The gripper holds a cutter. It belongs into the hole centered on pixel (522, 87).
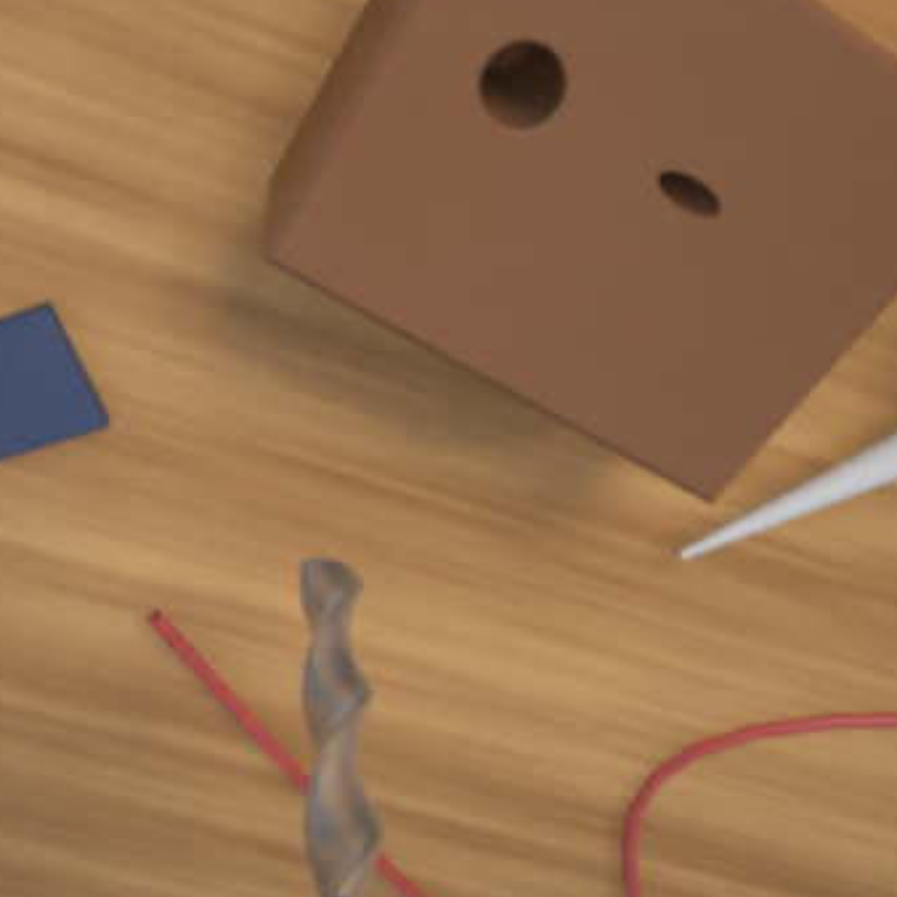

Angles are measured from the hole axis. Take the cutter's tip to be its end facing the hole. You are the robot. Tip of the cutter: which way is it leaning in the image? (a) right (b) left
b
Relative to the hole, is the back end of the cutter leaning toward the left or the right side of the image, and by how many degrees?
Toward the right side, 2 degrees
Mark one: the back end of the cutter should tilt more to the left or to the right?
left
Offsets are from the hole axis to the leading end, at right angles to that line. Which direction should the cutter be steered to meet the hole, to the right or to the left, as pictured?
It should be steered to the right.
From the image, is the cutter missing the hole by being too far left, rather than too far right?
Yes
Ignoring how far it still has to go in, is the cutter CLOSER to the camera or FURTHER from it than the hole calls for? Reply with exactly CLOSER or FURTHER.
FURTHER
